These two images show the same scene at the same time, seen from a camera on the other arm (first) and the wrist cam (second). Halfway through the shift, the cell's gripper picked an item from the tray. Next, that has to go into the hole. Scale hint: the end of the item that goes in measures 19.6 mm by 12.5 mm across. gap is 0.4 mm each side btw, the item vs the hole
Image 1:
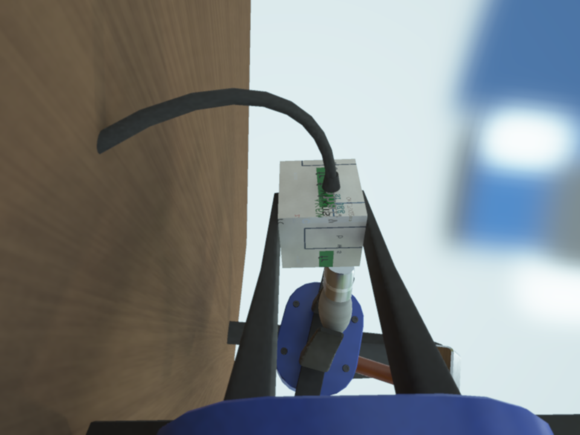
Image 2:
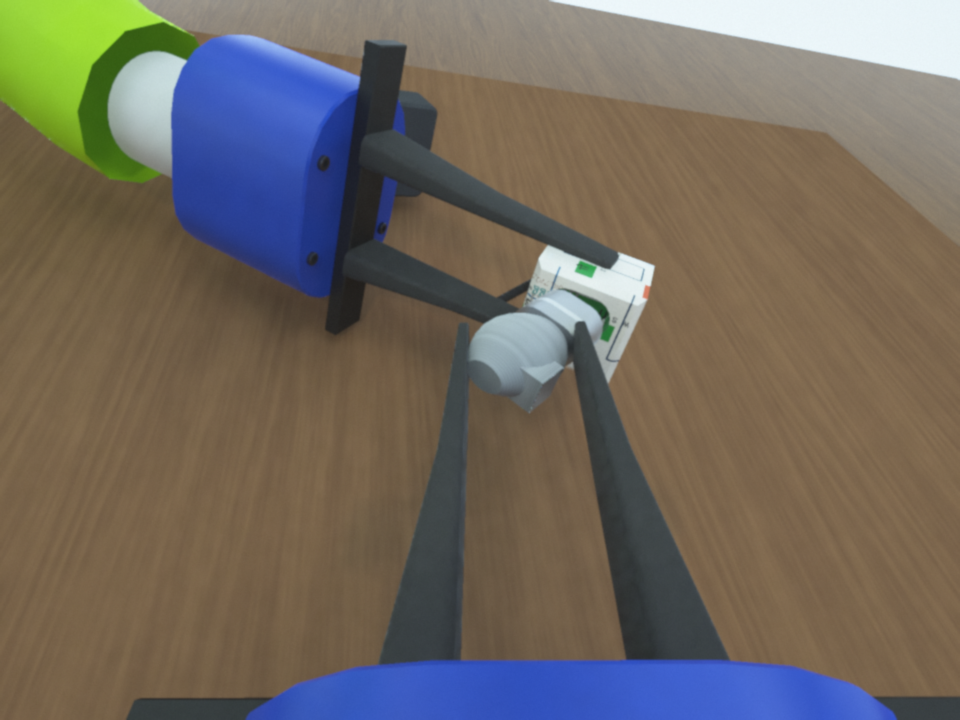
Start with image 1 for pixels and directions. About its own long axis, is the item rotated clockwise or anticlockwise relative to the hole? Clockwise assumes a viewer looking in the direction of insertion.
clockwise
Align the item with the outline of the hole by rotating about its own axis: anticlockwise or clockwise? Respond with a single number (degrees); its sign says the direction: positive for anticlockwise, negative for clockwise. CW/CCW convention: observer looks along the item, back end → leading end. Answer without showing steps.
4
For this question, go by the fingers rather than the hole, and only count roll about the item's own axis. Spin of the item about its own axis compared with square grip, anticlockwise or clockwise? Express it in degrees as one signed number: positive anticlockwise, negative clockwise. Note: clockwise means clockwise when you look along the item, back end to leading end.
-21
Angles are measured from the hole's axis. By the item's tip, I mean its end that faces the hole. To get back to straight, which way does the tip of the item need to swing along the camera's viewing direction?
Toward the camera
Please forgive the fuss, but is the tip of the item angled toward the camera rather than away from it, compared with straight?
No
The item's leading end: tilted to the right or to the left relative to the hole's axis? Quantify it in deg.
1° right
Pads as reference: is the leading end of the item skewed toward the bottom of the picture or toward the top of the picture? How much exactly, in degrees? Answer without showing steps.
35° up
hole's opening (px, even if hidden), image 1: [328, 240]
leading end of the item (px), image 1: [339, 261]
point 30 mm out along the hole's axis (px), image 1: [326, 280]
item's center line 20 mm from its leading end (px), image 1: [336, 296]
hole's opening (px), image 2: [576, 313]
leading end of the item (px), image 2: [572, 317]
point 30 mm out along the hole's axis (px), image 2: [555, 360]
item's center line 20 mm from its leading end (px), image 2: [533, 343]
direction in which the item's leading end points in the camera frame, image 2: [0.59, -0.38, 0.72]
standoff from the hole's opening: 14.8 mm
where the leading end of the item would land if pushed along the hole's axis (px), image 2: [581, 296]
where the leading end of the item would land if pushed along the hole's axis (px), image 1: [341, 240]
